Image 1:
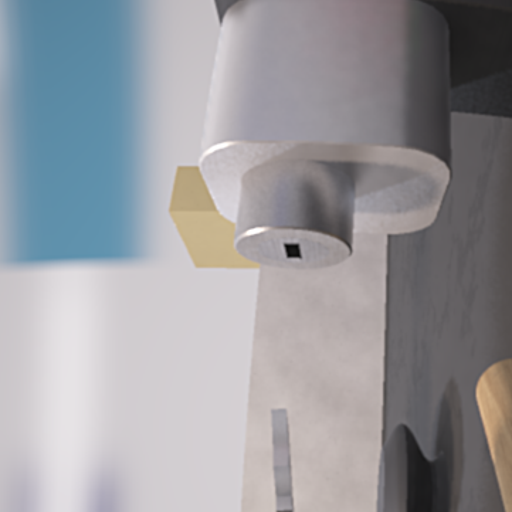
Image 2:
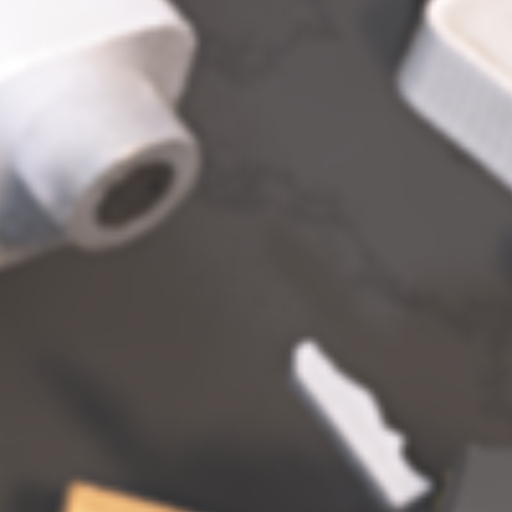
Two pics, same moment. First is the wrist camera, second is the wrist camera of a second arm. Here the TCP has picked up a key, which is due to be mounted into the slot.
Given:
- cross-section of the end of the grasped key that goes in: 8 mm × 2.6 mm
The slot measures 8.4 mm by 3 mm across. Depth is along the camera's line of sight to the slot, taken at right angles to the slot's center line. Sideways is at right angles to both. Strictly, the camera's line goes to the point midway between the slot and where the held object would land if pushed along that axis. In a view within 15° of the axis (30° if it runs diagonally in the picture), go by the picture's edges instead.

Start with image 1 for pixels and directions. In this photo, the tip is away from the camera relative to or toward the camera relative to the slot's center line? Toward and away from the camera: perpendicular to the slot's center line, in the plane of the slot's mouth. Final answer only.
toward
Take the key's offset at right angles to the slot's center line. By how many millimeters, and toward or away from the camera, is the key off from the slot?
6.8 mm toward the camera.
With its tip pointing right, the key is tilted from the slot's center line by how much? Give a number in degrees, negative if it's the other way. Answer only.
-6.0
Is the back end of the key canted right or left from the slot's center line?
right
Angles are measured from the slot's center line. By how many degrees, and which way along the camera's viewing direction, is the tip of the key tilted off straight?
7.7° away from the camera
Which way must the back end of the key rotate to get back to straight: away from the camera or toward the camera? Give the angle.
Away from the camera, 7.7°
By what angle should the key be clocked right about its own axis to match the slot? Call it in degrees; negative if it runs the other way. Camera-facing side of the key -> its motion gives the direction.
-1.6
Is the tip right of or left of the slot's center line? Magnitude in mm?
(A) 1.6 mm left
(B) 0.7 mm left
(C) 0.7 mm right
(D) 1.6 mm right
B
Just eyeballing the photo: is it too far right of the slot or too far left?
It's too far left.
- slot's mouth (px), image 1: x=292, y=250
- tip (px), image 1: x=279, y=410
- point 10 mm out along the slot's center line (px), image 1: x=289, y=299
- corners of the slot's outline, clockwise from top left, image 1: x=283, y=242, x=299, y=243, x=302, y=258, x=286, y=257
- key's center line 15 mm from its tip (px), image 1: x=284, y=496
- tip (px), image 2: x=300, y=350
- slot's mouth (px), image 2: x=134, y=194
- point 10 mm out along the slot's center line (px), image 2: x=173, y=246
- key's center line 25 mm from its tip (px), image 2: x=411, y=497
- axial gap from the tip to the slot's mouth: 31.8 mm
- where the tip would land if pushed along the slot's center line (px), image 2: x=173, y=181
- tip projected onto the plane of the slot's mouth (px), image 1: x=290, y=237
